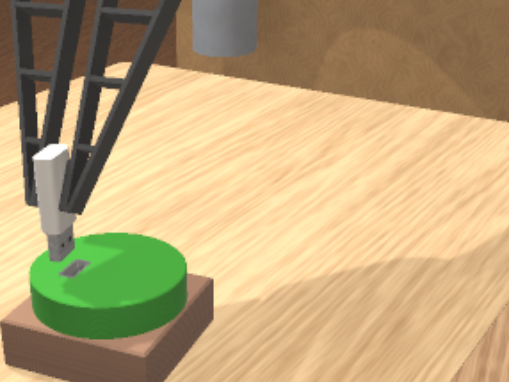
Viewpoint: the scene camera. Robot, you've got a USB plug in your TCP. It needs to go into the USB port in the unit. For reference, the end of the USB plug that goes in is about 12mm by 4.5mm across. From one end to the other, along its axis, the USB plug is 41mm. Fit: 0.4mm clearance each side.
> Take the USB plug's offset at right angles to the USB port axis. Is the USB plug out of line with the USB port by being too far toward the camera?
Yes
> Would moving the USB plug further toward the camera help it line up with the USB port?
No
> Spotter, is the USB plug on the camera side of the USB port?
Yes
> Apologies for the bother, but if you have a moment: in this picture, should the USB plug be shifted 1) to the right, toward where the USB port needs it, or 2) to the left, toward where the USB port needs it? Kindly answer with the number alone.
1
